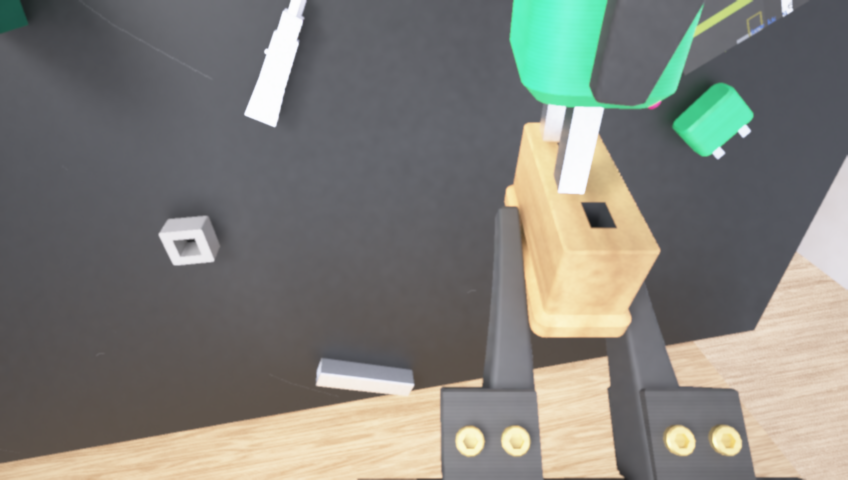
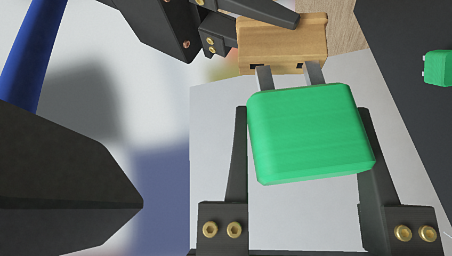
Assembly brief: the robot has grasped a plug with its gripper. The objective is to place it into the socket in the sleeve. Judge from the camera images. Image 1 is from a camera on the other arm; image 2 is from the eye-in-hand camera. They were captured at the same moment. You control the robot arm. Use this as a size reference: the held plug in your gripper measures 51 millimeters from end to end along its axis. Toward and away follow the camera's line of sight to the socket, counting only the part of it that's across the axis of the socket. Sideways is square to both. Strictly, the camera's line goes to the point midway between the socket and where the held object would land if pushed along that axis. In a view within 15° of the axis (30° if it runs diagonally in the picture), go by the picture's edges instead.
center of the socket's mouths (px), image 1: (581, 176)
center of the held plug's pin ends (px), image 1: (557, 159)
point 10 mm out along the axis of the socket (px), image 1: (596, 129)
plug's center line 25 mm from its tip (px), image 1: (585, 11)
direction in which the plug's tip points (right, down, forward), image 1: [0.01, 0.82, 0.57]
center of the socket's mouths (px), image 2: (280, 66)
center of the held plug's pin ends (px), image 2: (285, 65)
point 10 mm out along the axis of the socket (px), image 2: (280, 84)
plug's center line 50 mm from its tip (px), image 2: (314, 175)
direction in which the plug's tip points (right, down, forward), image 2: [-0.12, -0.93, 0.34]
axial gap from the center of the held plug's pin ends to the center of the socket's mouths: 2.6 mm
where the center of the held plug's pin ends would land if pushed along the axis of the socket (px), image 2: (285, 60)
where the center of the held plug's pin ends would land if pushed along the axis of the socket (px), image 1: (555, 170)
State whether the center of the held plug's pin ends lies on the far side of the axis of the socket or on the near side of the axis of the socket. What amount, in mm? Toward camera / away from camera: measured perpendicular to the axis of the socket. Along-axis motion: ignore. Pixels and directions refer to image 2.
near side, 4.4 mm
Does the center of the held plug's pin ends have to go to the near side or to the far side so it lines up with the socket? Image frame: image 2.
far side
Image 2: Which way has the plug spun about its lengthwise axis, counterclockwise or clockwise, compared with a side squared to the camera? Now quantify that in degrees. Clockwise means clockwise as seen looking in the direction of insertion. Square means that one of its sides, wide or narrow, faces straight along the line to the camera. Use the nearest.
clockwise, 21 degrees
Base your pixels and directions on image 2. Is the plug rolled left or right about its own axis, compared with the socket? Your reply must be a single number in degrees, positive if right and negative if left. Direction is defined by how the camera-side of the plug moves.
6
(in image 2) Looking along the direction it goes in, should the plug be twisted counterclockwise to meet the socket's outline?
Yes.
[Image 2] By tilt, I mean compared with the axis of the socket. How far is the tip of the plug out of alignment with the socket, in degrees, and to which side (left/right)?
10 degrees, left
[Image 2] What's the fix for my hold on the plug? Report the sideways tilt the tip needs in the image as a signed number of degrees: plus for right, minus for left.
10°
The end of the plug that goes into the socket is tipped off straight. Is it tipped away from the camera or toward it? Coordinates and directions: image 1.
toward
